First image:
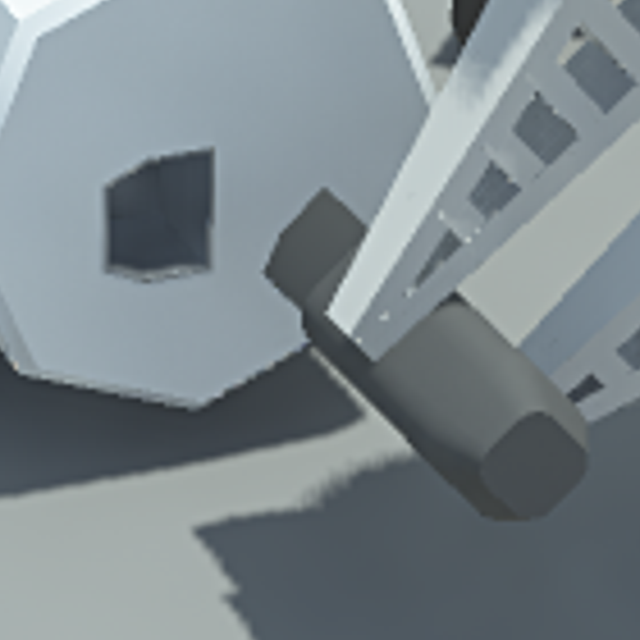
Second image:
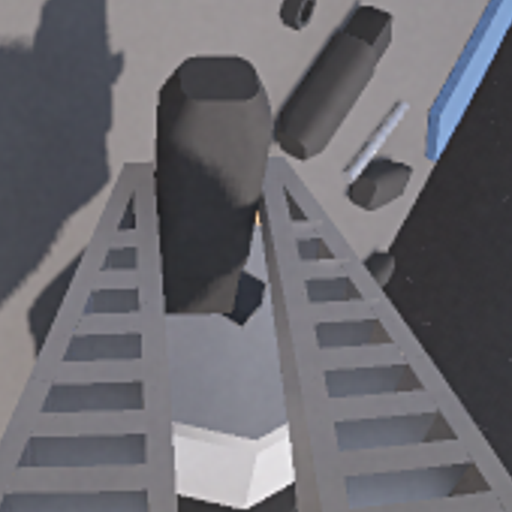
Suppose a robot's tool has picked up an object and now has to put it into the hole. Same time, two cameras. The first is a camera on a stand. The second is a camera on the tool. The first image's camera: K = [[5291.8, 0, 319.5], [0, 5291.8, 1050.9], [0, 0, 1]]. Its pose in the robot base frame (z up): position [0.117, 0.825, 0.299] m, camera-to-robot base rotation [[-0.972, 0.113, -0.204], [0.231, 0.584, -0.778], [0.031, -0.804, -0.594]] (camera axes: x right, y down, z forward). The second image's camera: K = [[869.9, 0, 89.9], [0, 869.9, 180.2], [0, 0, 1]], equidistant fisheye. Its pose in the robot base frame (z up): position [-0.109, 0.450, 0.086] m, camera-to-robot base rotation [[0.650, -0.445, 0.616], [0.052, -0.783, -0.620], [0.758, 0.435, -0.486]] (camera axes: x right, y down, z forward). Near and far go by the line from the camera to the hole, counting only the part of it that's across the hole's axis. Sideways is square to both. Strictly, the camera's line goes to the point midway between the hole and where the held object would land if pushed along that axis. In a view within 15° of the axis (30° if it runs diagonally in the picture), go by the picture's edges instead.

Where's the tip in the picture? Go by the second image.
(193, 289)
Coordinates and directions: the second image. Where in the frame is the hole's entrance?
(230, 290)
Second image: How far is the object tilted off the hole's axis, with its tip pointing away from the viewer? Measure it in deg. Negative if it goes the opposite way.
2
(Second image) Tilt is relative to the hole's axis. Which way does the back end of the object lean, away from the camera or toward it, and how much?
Toward the camera, 2 degrees.
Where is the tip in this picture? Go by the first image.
(323, 260)
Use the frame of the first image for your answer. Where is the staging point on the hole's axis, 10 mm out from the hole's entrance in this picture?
(193, 260)
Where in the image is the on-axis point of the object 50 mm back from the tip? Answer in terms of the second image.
(217, 88)
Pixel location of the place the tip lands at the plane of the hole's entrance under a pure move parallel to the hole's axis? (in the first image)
(270, 201)
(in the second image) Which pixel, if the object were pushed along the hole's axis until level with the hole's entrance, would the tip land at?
(191, 332)
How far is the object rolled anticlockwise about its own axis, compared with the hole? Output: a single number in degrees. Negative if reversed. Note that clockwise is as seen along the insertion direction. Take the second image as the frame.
41
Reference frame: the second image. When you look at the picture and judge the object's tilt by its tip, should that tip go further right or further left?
The tip should go further right.
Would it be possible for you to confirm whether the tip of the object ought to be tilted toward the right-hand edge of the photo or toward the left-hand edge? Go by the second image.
It ought to be tilted toward the right-hand edge.
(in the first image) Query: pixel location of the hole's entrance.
(158, 219)
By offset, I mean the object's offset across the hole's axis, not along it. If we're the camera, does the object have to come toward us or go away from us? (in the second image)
away from us
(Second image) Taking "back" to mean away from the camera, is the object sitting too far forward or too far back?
too far forward
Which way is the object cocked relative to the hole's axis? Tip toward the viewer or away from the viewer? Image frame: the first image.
Away
